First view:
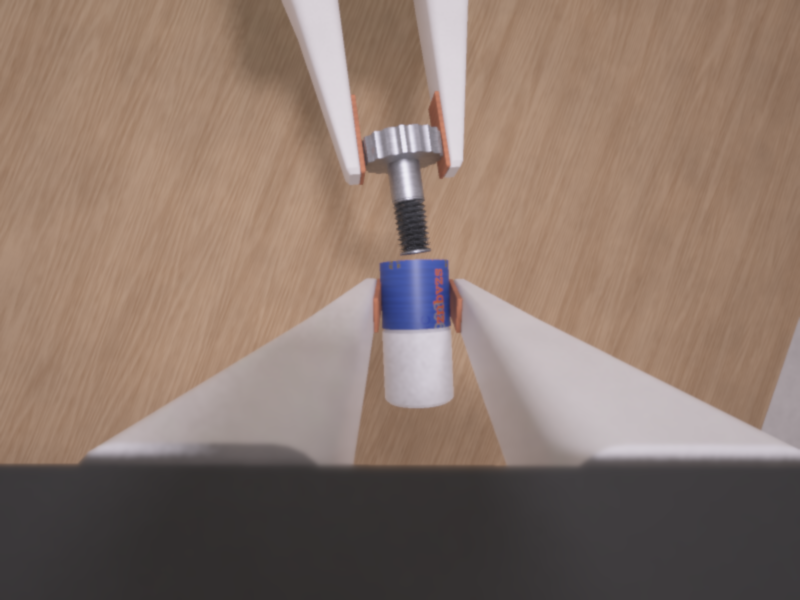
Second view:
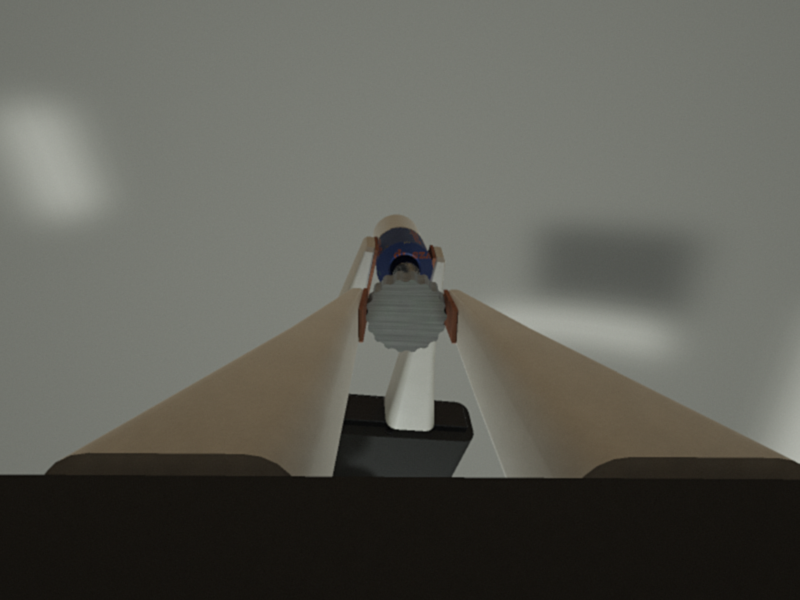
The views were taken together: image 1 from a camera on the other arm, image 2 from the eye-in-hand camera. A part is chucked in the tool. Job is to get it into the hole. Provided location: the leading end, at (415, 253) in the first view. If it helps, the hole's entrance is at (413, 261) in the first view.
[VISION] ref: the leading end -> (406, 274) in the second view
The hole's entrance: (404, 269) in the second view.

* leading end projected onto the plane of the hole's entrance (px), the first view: (416, 261)
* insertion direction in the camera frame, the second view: [-0.09, -0.41, 0.91]
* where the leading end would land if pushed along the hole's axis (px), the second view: (405, 272)
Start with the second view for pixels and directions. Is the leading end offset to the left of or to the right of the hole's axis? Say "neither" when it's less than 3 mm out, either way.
neither
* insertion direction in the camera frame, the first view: [0.04, 1.00, 0.03]
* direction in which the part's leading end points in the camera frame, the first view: [0.14, 0.99, 0.06]
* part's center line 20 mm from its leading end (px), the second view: (406, 293)
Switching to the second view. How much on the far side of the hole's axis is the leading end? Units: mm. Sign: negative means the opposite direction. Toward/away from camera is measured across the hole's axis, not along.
1.6
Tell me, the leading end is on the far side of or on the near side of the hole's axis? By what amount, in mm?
1.6 mm to the far side
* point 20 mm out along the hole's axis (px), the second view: (409, 286)
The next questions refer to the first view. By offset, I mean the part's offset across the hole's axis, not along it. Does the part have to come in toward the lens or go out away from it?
out
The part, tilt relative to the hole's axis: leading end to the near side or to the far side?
far side
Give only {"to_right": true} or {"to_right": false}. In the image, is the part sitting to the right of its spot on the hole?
{"to_right": true}
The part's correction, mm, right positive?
-0.8 mm
